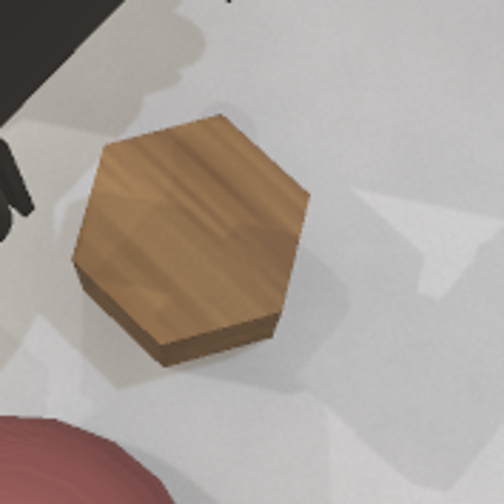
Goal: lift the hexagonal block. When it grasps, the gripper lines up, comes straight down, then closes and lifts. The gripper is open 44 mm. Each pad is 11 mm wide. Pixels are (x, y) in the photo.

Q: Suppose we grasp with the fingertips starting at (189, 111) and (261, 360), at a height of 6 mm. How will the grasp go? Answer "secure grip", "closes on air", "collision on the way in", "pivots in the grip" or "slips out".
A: secure grip
